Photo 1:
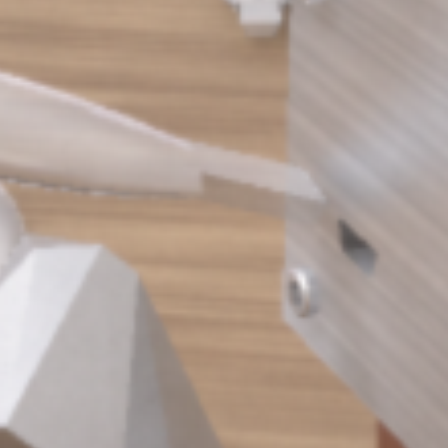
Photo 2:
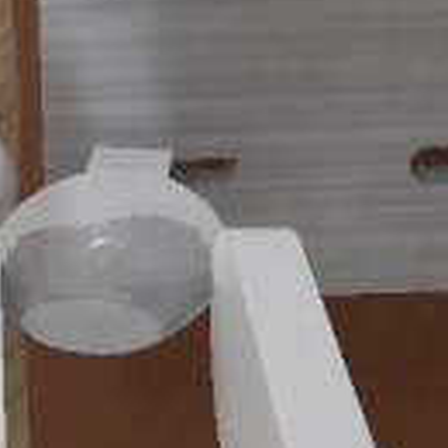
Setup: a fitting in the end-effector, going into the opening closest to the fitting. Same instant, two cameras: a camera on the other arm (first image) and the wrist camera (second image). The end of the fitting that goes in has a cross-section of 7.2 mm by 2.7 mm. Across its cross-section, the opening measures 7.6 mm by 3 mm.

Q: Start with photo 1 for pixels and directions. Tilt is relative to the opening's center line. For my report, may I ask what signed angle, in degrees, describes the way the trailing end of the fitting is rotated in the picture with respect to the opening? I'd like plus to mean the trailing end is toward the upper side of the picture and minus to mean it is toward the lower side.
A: +21°

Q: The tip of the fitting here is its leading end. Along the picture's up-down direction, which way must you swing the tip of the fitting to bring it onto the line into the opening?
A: Upward

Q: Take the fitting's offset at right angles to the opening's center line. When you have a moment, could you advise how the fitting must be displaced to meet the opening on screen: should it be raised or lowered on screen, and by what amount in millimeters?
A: Lowered, 5.0 mm

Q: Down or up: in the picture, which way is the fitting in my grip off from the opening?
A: up

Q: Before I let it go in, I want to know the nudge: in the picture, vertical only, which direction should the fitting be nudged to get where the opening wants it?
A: Down

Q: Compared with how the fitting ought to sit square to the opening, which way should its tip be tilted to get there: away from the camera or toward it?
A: Toward it

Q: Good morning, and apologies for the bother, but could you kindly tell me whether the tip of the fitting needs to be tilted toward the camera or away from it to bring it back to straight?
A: Toward

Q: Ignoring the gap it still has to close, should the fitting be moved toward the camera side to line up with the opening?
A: Yes

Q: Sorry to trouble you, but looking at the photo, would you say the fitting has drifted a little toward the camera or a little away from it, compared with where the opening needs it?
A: away
